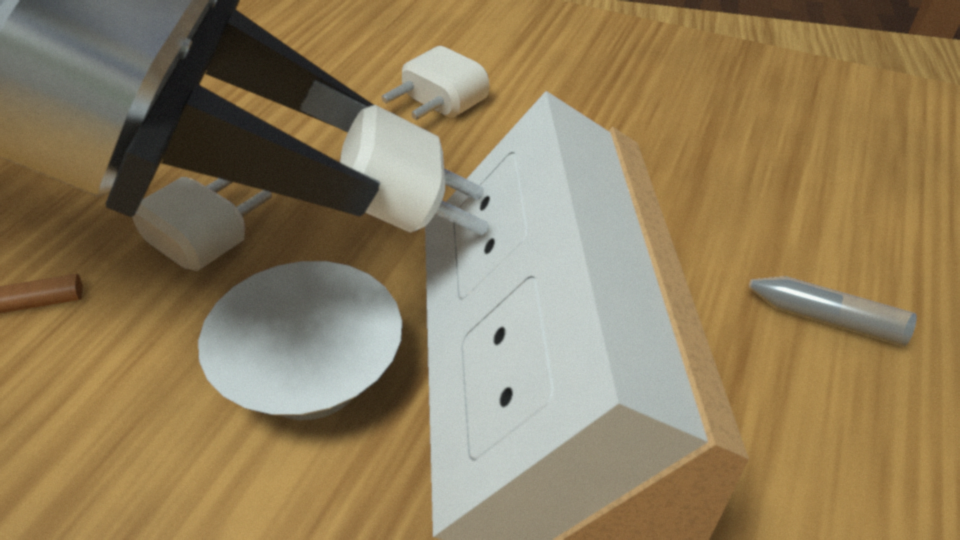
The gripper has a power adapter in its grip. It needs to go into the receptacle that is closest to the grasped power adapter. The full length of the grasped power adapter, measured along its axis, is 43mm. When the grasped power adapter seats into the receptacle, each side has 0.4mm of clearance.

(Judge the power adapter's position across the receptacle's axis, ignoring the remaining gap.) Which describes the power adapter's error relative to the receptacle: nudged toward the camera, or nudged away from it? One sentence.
It's nudged away from the camera.
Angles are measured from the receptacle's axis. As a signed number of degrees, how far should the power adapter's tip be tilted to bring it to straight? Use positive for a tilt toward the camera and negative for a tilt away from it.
-6°
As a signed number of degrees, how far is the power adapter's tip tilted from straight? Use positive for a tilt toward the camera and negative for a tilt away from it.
+6°
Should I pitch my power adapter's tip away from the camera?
Yes.
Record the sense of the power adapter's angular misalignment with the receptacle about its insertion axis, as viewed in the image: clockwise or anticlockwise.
anticlockwise
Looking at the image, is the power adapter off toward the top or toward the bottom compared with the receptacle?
It's off toward the top of the image.
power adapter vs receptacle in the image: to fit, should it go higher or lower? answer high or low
low
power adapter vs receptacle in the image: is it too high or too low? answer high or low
high
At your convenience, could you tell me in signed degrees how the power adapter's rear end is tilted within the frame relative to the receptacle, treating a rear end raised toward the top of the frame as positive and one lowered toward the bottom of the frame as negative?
-2°
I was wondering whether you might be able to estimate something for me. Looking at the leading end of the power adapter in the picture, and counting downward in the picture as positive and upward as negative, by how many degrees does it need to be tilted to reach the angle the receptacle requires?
+2°
